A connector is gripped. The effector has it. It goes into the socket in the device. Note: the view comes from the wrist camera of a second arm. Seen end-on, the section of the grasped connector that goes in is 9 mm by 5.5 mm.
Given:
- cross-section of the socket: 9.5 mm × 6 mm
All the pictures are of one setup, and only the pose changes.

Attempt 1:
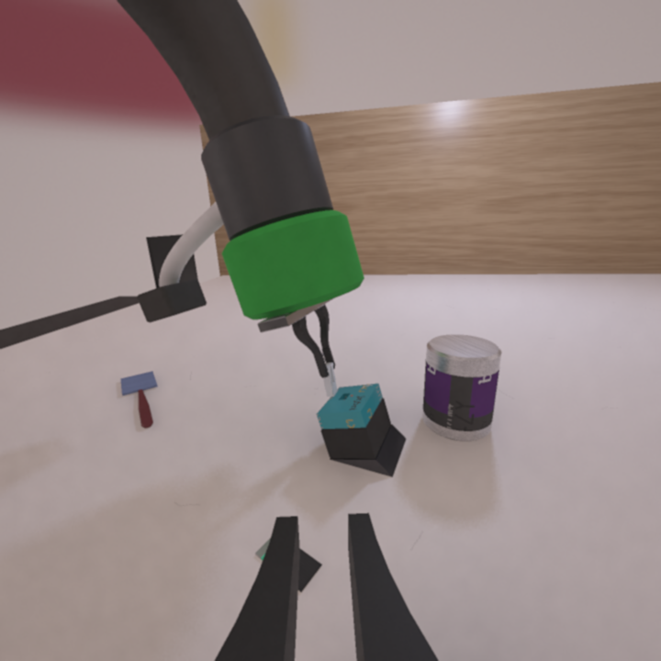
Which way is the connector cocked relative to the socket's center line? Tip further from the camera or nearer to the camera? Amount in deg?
Further, 4 deg

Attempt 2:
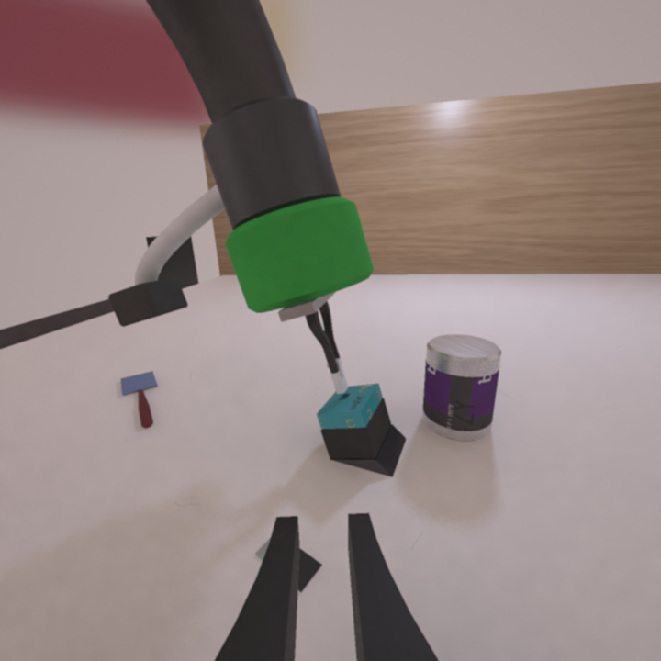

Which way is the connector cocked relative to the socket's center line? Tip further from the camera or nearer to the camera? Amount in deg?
0 deg

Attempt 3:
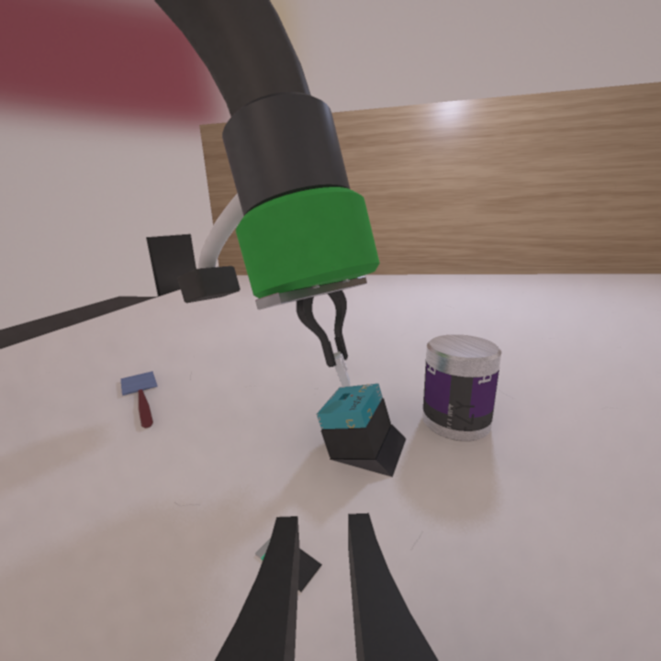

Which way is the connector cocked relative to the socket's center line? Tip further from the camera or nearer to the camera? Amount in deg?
Further, 8 deg

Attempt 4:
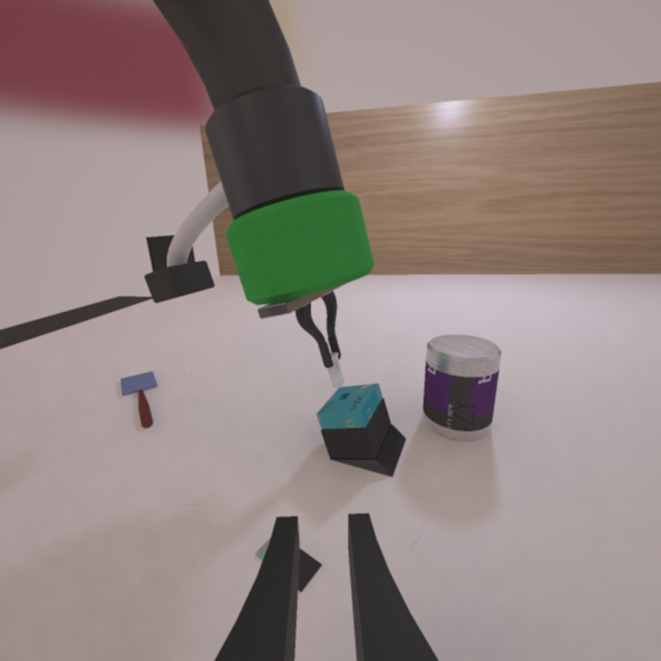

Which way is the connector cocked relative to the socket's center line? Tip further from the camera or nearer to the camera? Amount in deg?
Further, 2 deg

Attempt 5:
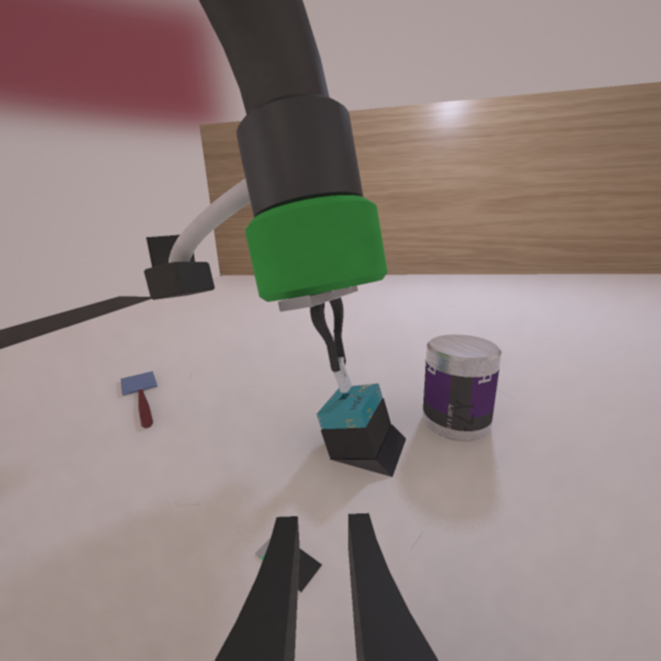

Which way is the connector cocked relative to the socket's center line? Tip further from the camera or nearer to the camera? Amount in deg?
Further, 4 deg

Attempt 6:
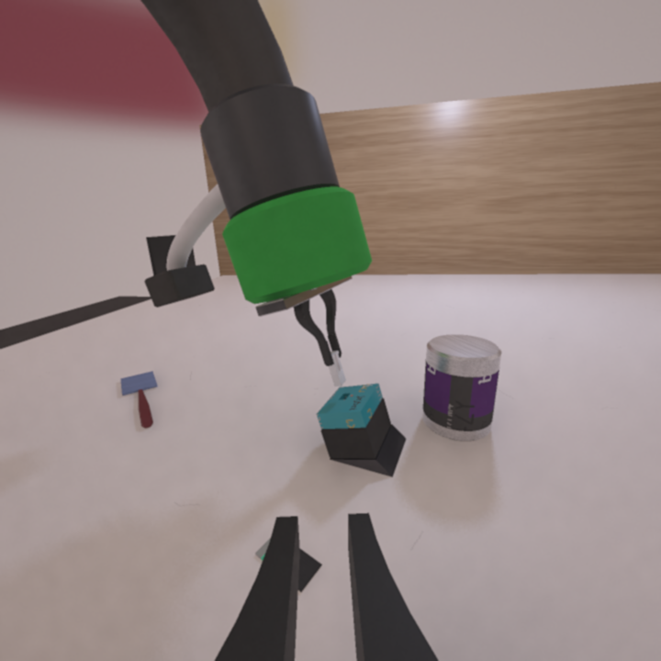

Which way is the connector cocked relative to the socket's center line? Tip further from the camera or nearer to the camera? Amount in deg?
0 deg

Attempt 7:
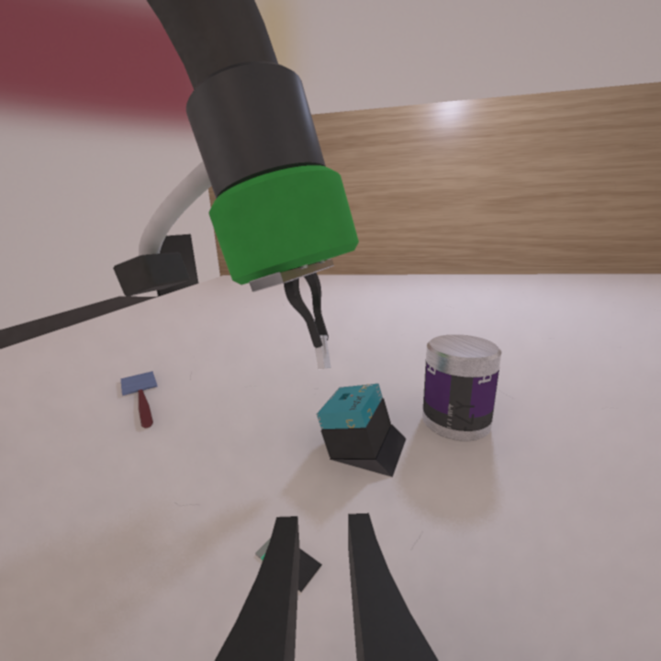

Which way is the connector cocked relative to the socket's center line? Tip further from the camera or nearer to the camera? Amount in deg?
Nearer, 17 deg

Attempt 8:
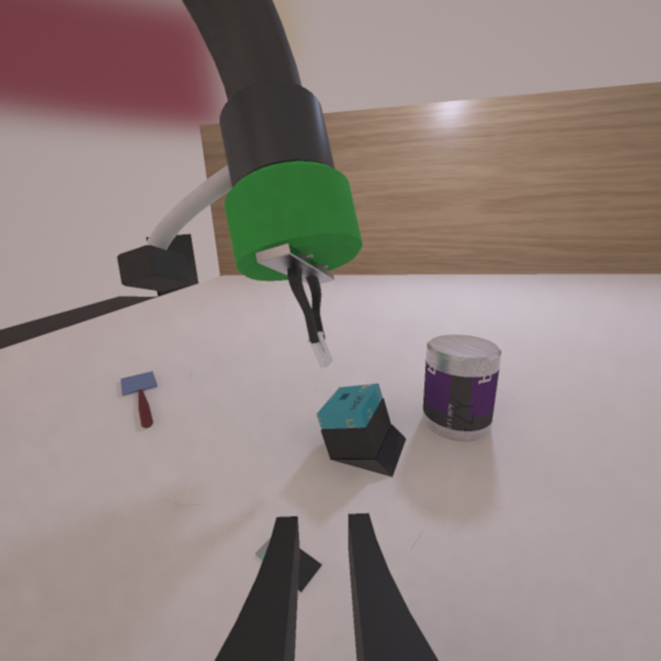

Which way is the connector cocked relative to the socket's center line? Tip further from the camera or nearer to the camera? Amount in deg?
Further, 8 deg
